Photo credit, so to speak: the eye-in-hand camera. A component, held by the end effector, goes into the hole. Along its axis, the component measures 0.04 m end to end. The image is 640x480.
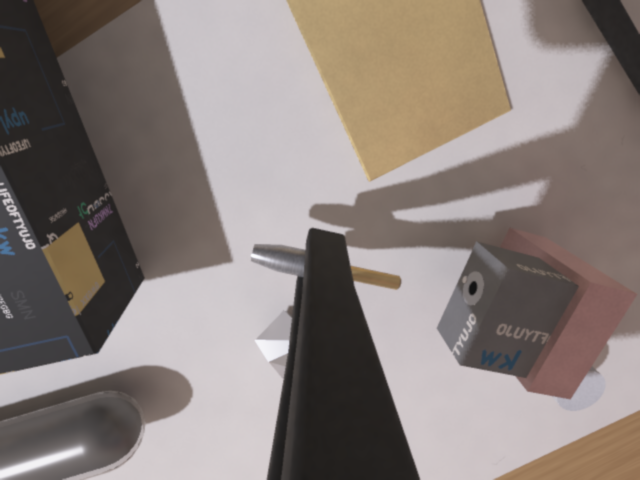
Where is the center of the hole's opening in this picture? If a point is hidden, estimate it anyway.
(473, 288)

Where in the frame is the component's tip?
(399, 283)

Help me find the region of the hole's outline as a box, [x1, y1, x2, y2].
[468, 280, 477, 295]

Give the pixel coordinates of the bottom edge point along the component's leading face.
(398, 288)

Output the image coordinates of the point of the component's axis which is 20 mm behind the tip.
(328, 268)

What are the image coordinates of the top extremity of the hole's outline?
(474, 280)

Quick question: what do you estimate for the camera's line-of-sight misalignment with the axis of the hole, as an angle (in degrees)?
58

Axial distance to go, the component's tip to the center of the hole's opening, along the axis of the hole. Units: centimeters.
2.15 cm

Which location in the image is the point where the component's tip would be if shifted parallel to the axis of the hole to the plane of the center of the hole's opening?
(469, 299)

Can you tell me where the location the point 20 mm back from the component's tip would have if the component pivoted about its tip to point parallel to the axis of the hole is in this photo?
(329, 267)

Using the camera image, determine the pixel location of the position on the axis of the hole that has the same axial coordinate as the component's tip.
(403, 271)

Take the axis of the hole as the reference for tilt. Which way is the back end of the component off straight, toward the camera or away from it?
Away from the camera, by 6°.

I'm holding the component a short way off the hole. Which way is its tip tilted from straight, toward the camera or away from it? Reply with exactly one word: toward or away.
toward

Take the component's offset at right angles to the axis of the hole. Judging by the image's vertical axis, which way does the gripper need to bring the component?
Up

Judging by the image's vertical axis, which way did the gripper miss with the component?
Down

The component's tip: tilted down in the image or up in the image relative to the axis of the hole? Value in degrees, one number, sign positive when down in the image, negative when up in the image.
-1

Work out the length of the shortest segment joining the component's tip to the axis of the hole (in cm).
0.33
